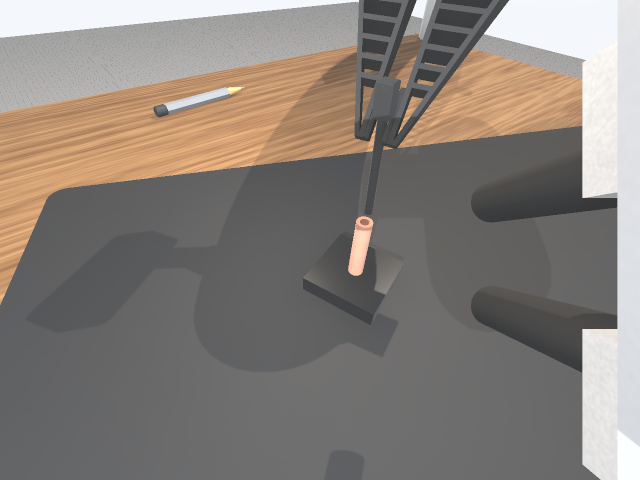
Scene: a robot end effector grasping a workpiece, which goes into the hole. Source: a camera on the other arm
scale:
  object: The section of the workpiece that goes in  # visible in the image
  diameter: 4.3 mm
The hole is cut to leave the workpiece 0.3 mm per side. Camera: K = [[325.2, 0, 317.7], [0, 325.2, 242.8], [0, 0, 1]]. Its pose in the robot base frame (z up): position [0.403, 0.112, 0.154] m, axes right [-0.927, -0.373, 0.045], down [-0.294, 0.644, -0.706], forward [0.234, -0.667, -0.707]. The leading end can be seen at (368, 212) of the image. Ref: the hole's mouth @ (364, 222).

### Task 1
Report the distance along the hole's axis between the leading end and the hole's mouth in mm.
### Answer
3.2 mm

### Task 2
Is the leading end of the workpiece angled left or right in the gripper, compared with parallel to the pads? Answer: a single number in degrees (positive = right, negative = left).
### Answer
2

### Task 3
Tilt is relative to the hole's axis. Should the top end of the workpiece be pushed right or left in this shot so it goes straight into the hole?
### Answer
Right.

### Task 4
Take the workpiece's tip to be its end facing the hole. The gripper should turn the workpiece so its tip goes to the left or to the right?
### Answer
So the tip goes to the left.

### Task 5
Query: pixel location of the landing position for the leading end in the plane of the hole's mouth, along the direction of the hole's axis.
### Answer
(367, 217)

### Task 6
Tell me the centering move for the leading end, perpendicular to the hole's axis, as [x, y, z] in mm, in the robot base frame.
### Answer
[0.2, 4.1, 0.0]

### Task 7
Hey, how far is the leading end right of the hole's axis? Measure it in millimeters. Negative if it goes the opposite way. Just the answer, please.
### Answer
0.8

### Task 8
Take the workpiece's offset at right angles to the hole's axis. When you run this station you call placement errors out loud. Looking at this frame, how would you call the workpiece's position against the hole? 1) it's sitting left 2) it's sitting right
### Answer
2

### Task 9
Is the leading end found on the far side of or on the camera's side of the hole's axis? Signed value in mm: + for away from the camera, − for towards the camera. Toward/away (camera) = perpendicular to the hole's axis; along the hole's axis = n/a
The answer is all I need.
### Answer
4.0

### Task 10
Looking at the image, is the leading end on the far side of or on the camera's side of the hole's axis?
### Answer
Far side

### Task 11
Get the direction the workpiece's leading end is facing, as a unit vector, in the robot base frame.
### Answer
[-0.03, -0.01, -1.00]

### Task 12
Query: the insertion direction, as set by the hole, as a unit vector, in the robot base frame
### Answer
[0.00, 0.00, -1.00]
